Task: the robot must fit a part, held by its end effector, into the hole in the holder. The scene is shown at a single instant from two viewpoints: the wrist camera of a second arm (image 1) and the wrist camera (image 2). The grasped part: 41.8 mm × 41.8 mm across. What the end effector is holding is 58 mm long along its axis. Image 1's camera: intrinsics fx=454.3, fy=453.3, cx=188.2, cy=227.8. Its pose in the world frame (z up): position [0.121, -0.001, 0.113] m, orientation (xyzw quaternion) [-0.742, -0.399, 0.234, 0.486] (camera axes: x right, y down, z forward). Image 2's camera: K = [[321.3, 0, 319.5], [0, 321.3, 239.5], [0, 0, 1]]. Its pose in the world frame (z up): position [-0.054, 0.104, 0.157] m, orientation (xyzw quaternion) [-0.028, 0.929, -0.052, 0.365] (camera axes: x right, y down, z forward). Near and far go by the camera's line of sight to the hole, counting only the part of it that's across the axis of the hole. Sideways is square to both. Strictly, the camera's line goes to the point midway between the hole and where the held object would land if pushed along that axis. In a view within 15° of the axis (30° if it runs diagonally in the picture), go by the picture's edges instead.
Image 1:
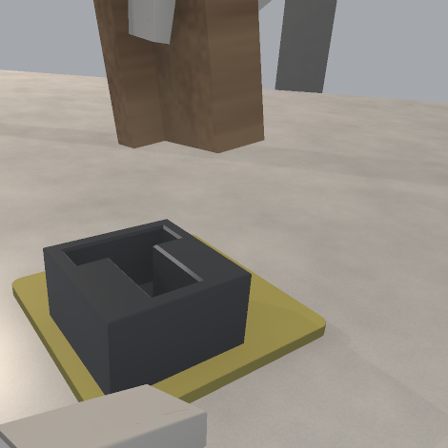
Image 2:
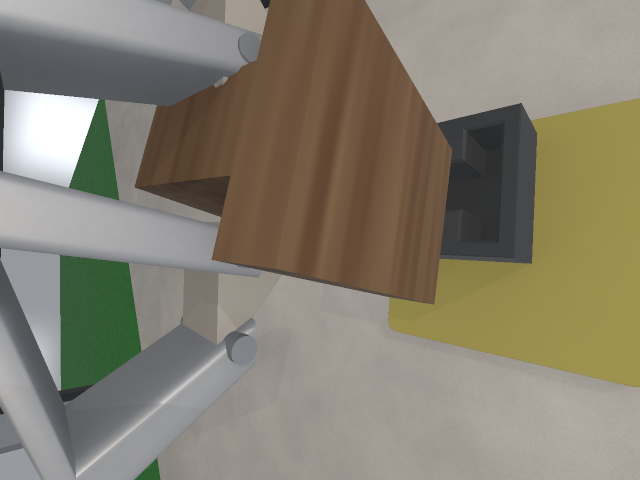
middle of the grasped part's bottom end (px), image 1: x=201, y=138
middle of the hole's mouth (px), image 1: x=143, y=259
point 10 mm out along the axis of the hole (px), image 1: x=143, y=234
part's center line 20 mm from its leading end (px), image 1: x=195, y=76
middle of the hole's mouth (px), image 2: x=439, y=186
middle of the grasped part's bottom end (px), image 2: x=372, y=223
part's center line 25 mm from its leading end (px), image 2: x=324, y=195
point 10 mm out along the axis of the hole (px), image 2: x=428, y=180
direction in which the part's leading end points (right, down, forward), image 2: [0.58, 0.23, 0.78]
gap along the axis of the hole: 41.7 mm
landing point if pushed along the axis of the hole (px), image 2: x=430, y=239
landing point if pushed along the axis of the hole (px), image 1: x=195, y=248

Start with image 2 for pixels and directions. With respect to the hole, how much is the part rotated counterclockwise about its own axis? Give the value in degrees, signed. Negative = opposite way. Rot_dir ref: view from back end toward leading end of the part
-1

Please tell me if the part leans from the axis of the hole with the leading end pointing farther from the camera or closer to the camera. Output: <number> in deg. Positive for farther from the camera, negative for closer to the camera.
3

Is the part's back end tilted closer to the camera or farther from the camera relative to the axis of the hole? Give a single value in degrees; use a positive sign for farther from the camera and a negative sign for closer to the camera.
-3

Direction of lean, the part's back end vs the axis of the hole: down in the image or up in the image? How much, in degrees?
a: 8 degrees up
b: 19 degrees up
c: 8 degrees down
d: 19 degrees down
a

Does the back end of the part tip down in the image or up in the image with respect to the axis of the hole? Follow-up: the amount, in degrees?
8 degrees up

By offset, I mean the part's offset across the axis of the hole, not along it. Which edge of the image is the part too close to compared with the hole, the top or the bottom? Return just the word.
bottom

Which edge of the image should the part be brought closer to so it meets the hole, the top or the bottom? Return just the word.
top
